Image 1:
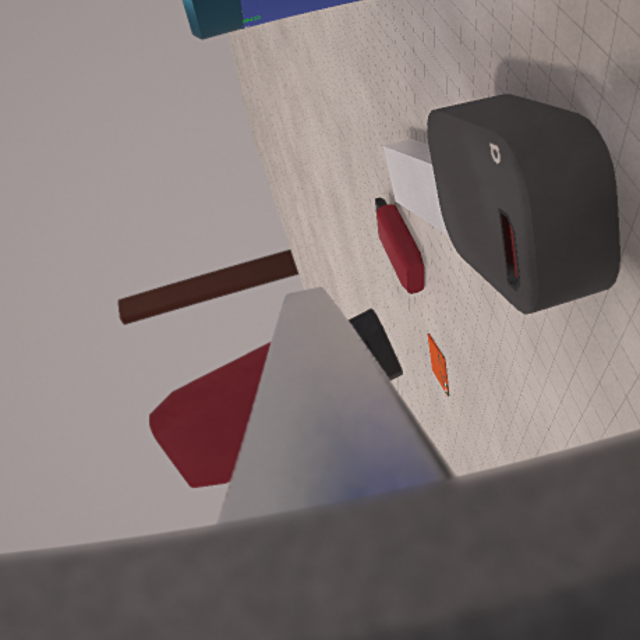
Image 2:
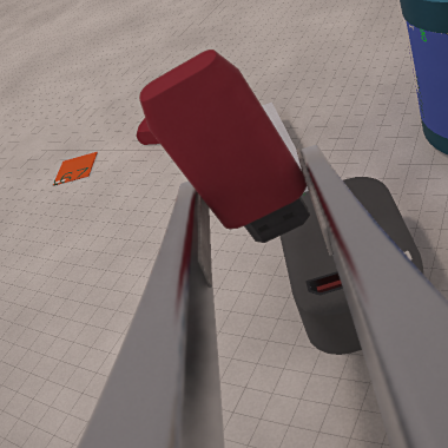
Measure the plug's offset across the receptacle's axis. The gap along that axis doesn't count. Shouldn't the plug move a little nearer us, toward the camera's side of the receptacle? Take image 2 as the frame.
No

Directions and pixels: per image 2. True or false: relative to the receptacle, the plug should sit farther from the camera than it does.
True

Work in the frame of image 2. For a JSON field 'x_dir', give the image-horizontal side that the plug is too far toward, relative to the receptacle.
left

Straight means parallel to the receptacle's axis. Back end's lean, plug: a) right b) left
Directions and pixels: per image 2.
b

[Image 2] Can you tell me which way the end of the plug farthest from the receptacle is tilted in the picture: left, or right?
Left

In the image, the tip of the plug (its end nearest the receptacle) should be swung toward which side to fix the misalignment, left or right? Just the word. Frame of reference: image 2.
left
